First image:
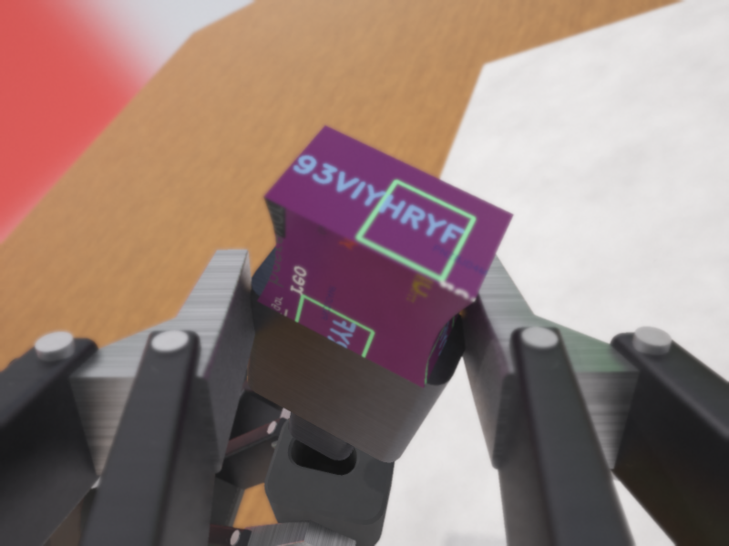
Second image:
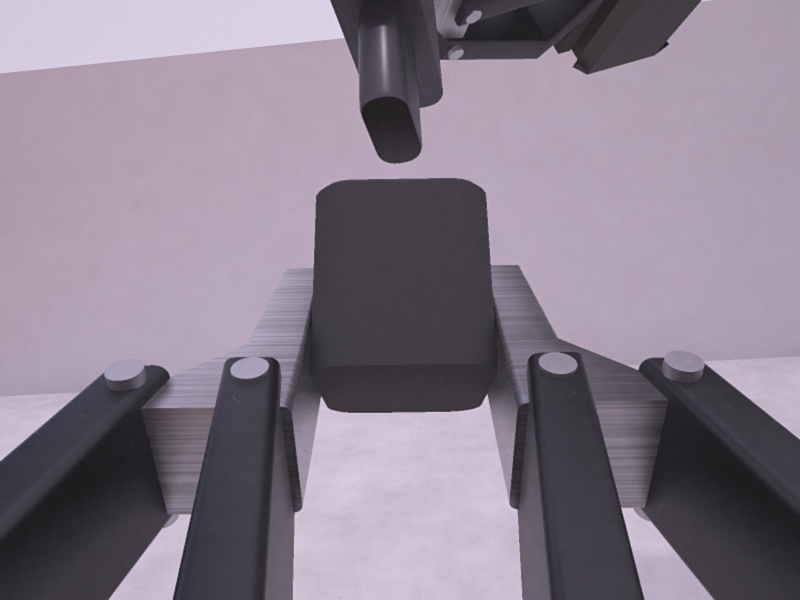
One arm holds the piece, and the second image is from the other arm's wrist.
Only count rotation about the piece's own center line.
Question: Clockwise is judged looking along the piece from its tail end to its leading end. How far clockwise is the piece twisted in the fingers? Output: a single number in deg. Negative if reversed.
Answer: 27

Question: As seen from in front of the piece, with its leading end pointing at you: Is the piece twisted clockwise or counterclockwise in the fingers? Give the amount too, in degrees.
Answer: counterclockwise, 27°

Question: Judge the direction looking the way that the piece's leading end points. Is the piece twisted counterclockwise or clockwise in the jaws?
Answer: clockwise

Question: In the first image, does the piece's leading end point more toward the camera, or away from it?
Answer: away
